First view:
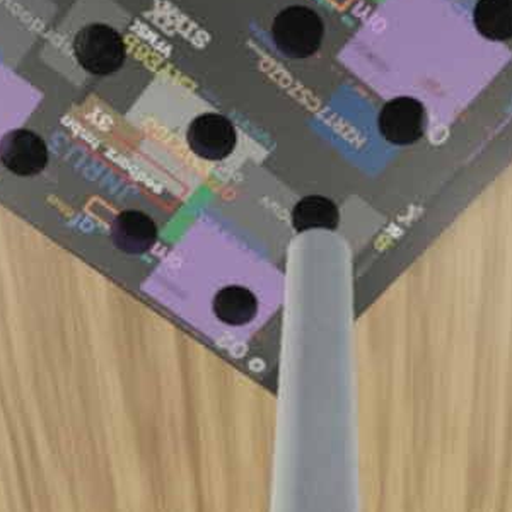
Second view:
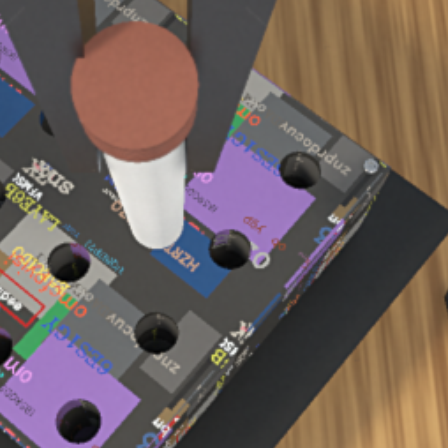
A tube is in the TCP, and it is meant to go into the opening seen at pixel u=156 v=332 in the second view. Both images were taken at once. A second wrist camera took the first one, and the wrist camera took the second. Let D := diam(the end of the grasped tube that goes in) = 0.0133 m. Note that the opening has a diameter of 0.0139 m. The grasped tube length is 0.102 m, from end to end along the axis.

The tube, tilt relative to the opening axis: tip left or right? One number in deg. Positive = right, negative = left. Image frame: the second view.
1
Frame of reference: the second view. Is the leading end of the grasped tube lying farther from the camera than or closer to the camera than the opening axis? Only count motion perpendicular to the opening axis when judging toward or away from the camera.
farther
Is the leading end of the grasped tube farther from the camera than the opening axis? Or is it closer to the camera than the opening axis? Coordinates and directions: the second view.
farther
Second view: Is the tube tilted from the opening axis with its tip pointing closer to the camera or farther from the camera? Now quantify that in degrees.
15° farther
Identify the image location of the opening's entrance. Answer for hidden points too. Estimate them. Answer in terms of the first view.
[315, 217]
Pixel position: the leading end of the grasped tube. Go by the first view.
[319, 250]
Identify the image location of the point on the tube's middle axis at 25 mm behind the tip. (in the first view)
[317, 337]
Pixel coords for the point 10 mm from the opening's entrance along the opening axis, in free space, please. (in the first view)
[315, 231]
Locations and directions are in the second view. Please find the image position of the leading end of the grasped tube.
[157, 223]
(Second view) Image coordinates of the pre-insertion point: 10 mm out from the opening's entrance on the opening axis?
[156, 323]
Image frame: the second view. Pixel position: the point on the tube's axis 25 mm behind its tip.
[153, 203]
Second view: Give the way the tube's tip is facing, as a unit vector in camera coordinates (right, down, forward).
[0.02, -0.02, 1.00]
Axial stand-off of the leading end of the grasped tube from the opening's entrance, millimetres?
50.9 mm
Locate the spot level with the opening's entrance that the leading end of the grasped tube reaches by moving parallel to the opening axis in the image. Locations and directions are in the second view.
[158, 292]
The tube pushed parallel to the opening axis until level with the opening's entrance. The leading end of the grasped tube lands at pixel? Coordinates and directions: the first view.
[317, 172]
